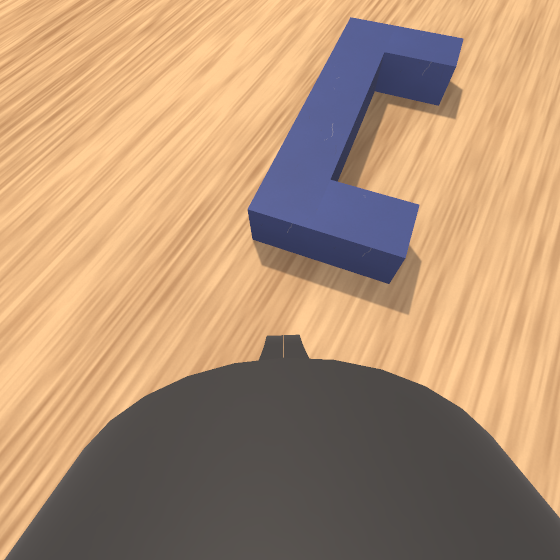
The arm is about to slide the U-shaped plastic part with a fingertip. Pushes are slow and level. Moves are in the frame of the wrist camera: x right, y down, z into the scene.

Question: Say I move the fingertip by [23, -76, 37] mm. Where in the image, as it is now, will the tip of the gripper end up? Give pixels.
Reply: [326, 178]

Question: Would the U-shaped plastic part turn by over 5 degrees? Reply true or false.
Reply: false
